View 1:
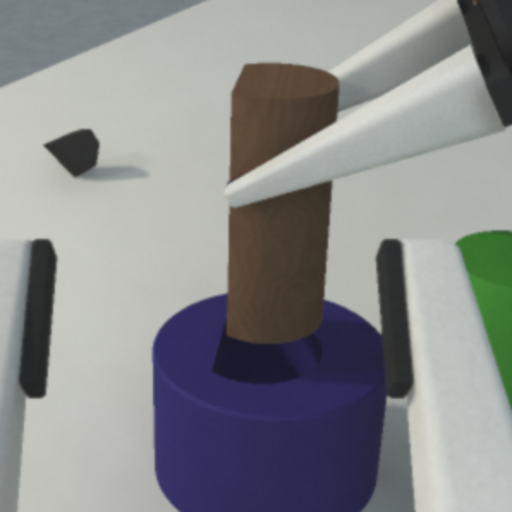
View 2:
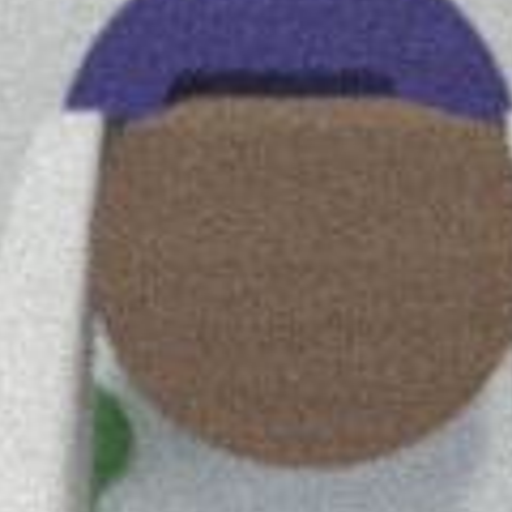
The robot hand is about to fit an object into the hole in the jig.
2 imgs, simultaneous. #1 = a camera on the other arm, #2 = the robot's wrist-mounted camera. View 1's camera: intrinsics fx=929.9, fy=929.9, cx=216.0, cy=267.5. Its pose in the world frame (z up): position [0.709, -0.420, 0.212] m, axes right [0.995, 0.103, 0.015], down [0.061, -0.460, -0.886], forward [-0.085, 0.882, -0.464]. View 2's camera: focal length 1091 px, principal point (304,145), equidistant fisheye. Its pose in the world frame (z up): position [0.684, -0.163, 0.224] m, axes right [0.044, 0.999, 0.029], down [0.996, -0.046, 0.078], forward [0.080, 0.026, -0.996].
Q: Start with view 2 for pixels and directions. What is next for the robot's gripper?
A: It's lined up and straight, so guide it straight in.
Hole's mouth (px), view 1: (258,347)
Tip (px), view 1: (265,313)
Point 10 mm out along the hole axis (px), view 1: (259,321)
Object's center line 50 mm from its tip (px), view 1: (271,168)
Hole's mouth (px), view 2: (281,150)
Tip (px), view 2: (292,167)
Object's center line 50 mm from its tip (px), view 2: (302,212)
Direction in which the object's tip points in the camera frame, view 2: [-0.03, -0.07, 1.00]
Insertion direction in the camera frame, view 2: [-0.03, -0.08, 1.00]
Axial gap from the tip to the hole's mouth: 12 mm
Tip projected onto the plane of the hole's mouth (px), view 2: (290,160)
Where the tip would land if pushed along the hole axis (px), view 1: (264,345)
